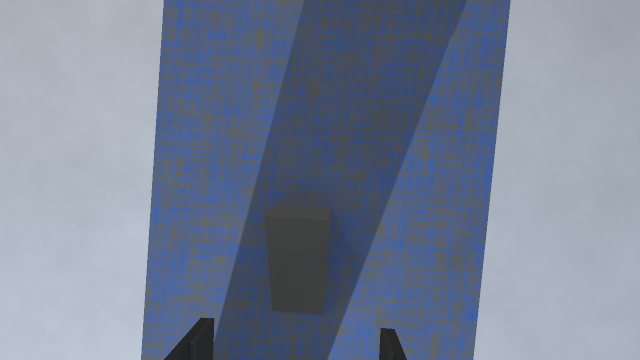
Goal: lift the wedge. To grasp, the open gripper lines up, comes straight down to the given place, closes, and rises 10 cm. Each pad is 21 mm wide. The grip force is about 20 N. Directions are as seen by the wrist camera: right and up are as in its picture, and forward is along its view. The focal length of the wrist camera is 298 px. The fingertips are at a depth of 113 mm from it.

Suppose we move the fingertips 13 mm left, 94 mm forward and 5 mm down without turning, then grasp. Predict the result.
It's held firmly, and lifts cleanly.

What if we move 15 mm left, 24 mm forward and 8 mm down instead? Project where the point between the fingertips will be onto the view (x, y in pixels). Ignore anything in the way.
[268, 337]

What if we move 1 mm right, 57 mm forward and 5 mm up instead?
[305, 283]
